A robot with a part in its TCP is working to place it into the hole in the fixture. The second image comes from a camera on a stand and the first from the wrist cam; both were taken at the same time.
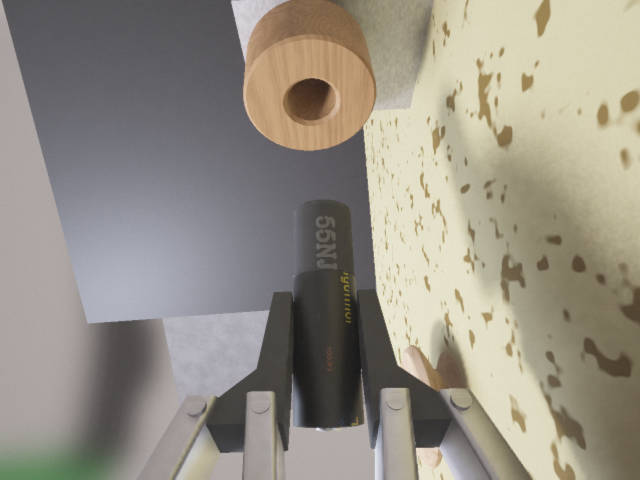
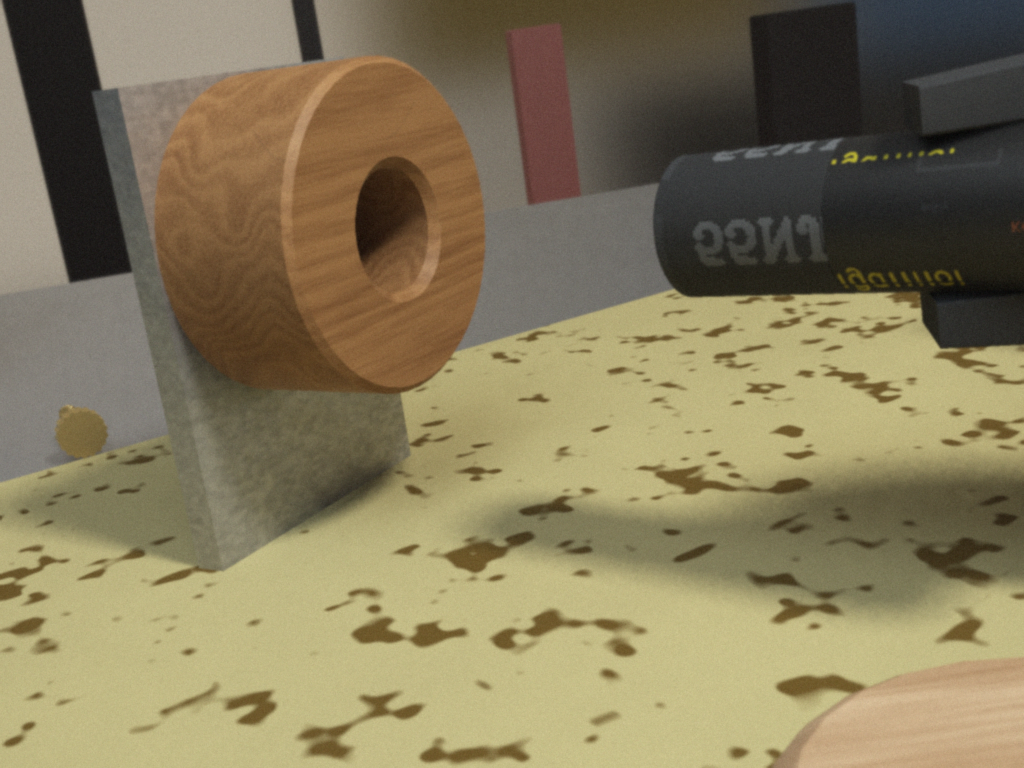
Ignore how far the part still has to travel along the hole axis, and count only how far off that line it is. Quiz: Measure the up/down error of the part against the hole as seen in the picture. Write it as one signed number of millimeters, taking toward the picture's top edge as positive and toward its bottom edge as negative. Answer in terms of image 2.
-1.7 mm

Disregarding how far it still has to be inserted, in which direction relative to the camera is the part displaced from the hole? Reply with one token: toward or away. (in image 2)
toward

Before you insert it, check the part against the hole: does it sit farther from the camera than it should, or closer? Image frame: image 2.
Closer

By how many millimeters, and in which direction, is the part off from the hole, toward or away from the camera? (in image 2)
4.7 mm toward the camera

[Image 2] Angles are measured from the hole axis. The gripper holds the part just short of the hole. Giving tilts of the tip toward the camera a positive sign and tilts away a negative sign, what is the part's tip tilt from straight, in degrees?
-7.9°

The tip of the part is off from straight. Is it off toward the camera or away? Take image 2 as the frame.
away
